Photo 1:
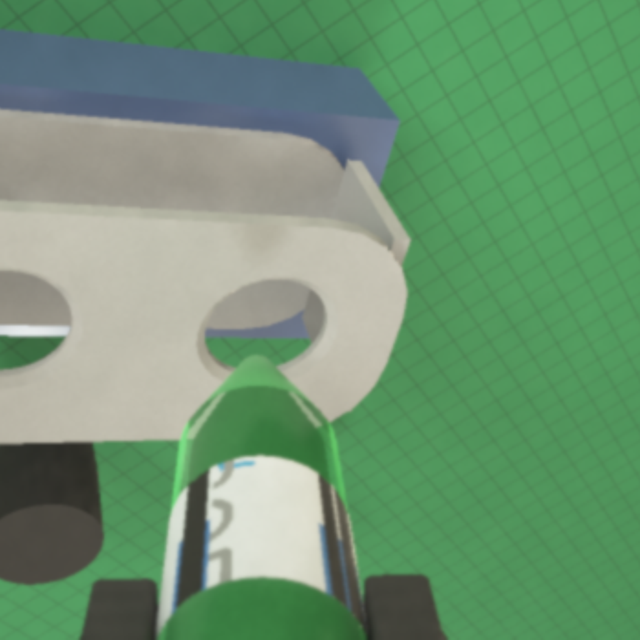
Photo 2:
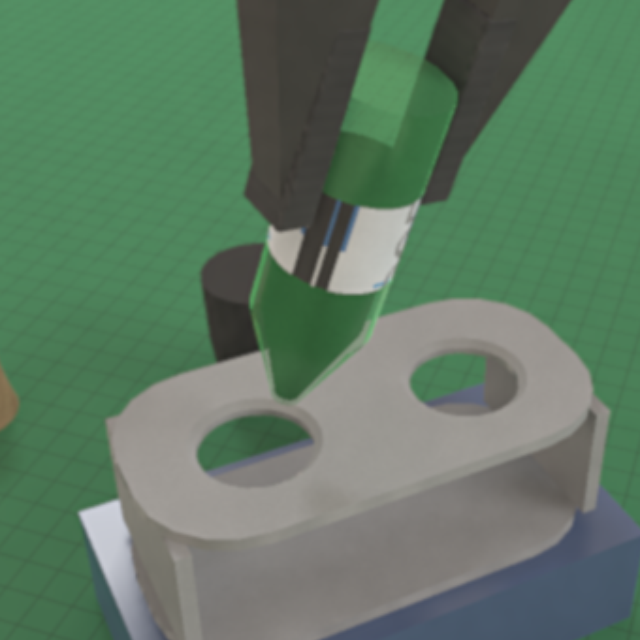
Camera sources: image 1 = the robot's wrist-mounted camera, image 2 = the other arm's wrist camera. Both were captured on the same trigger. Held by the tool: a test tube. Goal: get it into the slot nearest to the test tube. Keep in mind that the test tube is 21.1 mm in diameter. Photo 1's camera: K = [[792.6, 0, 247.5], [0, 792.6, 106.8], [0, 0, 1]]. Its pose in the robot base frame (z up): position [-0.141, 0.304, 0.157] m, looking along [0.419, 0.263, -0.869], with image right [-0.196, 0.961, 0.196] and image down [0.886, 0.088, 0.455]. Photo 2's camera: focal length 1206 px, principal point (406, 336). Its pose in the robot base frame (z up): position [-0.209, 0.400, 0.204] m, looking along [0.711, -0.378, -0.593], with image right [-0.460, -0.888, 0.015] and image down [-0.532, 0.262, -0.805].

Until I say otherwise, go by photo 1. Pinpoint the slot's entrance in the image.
(268, 334)
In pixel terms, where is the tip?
(256, 369)
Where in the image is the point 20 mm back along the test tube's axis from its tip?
(258, 459)
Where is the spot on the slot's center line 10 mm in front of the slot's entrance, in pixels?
(282, 378)
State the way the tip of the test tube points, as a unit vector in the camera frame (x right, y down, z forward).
[0.00, -0.27, 0.96]
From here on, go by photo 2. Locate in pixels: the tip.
(285, 395)
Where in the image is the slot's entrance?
(254, 441)
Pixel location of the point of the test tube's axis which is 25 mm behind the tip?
(320, 286)
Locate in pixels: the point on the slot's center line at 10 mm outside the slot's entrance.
(251, 399)
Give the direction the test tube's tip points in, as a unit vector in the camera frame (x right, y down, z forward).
[-0.29, 0.75, 0.60]
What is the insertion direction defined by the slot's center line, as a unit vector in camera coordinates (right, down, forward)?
[-0.01, 0.80, 0.59]
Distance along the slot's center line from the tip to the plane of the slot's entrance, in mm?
11.4 mm
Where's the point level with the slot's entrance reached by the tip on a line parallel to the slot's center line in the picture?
(288, 443)
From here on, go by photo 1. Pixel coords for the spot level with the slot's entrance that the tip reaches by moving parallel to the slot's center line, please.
(242, 319)
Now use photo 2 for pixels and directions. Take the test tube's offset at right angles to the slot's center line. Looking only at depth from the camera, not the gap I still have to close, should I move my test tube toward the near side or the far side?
Toward the far side.
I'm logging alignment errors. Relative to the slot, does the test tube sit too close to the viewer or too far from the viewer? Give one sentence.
It sits too close to the viewer.
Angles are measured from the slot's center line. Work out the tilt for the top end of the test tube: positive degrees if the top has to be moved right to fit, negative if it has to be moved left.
-16°
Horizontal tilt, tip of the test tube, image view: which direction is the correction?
Right
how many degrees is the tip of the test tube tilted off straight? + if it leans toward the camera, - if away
-5°
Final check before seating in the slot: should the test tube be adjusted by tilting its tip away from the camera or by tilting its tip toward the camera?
It should be adjusted by tilting its tip 5° toward the camera.
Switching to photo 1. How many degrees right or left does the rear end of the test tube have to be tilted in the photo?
8° right.
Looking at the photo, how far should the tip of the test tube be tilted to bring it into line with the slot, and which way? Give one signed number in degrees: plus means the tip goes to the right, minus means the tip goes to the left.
-8°
